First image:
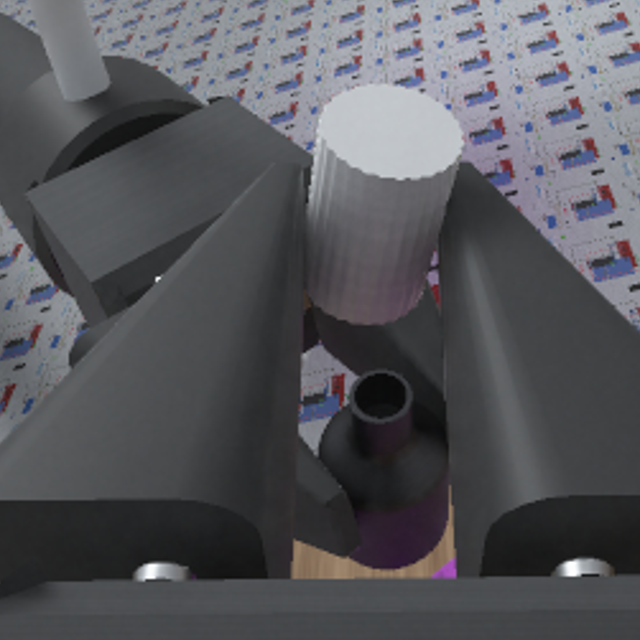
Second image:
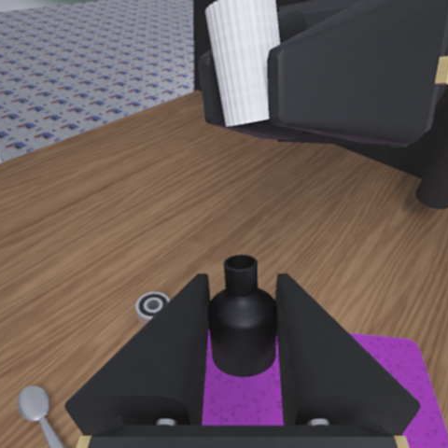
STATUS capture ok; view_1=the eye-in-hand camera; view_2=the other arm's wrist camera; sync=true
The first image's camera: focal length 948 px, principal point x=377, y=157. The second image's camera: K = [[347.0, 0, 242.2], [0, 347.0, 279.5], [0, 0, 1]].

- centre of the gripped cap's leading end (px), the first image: x=362, y=274
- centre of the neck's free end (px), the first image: x=380, y=395
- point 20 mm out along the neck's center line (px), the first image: x=376, y=329
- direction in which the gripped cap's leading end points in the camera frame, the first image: [-0.14, 0.73, 0.66]
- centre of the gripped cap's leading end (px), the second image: x=256, y=120
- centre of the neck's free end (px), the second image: x=240, y=261
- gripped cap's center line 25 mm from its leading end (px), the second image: x=242, y=20
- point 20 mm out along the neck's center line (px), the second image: x=238, y=207
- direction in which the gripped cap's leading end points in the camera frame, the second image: [0.17, 0.89, 0.42]
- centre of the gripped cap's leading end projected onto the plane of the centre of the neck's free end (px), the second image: x=257, y=253
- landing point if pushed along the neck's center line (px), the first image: x=373, y=438

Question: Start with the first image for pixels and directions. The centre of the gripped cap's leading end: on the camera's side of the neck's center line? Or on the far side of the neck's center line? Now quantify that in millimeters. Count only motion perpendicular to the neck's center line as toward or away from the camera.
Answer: camera's side, 8.9 mm

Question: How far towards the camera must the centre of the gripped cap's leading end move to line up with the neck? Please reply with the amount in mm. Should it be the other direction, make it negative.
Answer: -8.9

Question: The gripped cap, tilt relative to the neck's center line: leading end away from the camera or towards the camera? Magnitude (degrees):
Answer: away, 1°

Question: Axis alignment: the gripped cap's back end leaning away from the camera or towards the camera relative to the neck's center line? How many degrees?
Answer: towards, 1°

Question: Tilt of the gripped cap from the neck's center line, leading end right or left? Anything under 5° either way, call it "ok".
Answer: left

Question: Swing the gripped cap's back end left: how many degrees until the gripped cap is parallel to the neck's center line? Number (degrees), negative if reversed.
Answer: 10
